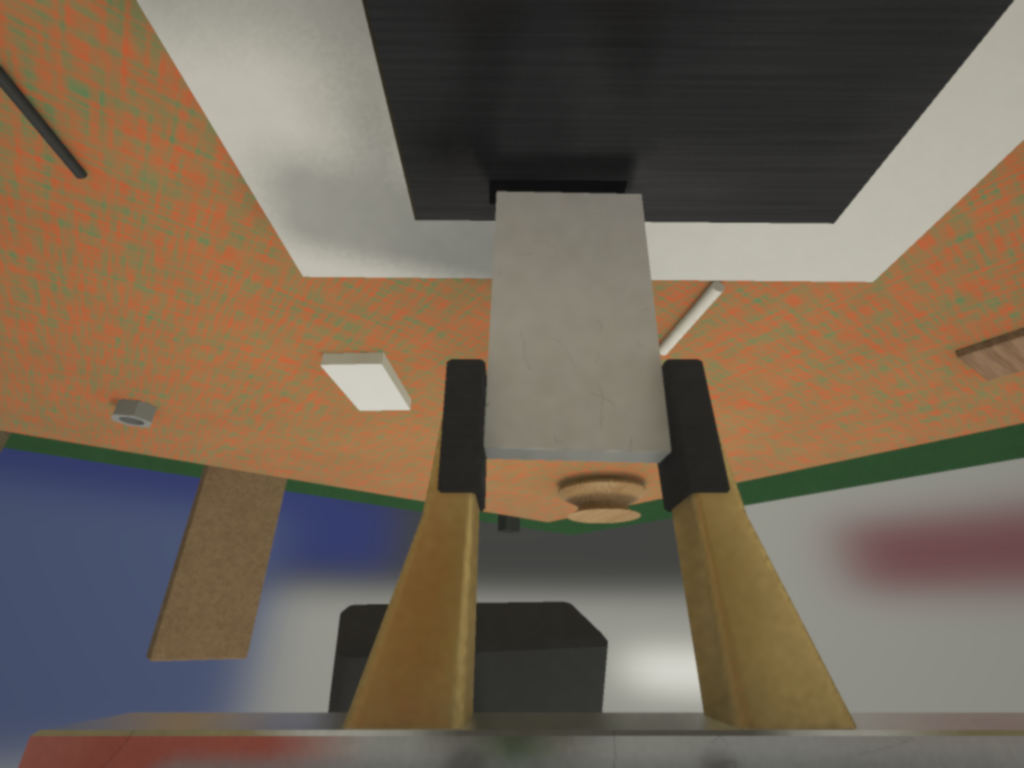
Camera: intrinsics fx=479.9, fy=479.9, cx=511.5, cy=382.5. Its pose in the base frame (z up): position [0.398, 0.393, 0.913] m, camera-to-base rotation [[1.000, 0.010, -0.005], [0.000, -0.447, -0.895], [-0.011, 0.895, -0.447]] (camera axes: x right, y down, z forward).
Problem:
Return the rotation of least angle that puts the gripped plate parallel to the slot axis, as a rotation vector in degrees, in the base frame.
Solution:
[-2, 1, 0]

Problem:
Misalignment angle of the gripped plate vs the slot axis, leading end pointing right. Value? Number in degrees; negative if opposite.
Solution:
1.1

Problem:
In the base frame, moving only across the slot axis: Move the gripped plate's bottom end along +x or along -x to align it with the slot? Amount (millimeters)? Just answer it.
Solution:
2.0 mm -x

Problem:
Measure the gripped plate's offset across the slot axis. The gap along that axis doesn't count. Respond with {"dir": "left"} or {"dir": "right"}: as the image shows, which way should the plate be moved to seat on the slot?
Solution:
{"dir": "left"}

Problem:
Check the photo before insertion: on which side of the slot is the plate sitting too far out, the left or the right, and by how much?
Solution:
The right, 2.2 mm

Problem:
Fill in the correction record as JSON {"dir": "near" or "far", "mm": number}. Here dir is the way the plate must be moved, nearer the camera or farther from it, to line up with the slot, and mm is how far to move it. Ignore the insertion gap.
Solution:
{"dir": "far", "mm": 1.8}

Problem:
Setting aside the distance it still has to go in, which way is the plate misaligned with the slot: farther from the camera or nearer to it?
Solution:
Nearer

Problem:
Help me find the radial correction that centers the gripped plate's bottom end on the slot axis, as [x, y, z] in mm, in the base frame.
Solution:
[-2.0, -2.1, 0.0]

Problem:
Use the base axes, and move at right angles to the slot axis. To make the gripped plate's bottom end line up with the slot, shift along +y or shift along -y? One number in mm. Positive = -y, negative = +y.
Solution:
2.1

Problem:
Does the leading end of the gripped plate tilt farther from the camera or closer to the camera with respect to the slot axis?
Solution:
Closer

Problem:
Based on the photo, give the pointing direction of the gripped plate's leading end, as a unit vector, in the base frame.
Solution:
[0.01, 0.04, -1.00]

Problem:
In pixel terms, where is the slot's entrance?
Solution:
(556, 192)

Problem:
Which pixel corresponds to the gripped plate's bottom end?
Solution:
(567, 204)

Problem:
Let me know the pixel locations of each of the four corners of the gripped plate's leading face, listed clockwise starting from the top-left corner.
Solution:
(496, 190), (641, 193), (634, 216), (497, 214)

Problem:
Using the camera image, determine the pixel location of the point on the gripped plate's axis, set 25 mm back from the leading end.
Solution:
(570, 301)

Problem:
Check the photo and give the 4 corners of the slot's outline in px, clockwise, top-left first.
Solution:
(488, 179), (628, 180), (621, 205), (489, 204)

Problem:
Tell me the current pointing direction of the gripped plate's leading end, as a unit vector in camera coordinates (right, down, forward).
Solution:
[0.03, -0.91, 0.41]

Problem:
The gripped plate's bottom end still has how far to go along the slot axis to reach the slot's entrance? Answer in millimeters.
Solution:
5.7 mm

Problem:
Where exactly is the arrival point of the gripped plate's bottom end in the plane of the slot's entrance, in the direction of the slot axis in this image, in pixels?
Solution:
(566, 185)

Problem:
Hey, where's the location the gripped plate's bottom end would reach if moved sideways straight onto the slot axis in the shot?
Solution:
(557, 211)
